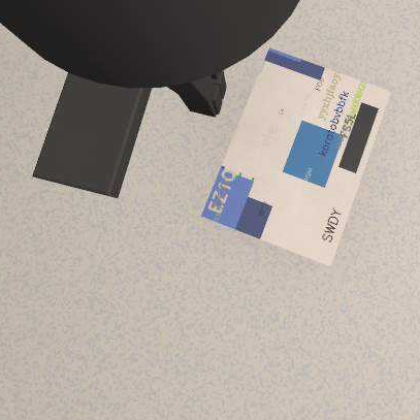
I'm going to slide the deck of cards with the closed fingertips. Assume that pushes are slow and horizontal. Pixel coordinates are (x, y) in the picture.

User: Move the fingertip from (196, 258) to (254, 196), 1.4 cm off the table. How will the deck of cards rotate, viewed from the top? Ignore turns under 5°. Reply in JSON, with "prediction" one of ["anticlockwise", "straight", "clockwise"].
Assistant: {"prediction": "straight"}
